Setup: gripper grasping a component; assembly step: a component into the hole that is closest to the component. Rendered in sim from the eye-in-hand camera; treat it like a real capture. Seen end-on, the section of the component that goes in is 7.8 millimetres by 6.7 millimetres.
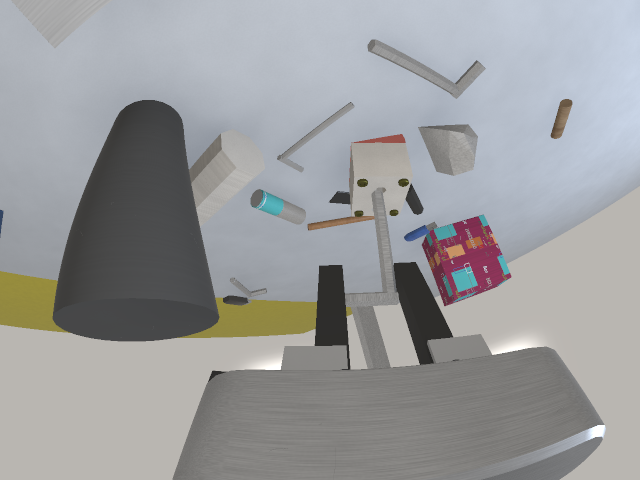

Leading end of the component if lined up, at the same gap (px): (381, 195)
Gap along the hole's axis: 4.1 mm
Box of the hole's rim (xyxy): [374, 187, 386, 193]

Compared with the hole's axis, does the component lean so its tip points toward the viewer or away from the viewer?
Away

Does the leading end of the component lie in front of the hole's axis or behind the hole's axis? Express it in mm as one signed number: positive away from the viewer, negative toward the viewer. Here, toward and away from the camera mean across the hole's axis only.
-3.3

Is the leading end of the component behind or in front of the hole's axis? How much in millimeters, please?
In front, 3.3 mm
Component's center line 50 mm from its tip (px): (386, 262)
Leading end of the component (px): (377, 193)
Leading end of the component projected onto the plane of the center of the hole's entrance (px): (376, 188)
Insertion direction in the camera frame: [-0.01, -0.91, 0.41]
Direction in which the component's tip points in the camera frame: [0.00, -0.87, 0.50]

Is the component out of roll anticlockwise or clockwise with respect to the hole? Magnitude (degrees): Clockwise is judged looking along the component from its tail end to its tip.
Can't tell exactly from this view: somewhere between 17° clockwise and 20° anticlockwise. A closer look or another angle would help.

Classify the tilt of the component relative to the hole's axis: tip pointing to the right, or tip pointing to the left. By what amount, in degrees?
Left, 1°

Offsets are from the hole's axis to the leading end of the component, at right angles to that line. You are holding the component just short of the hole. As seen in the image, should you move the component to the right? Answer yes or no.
Yes

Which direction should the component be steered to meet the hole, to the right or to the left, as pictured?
It should be steered to the right.
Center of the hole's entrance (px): (380, 190)
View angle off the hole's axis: 57°
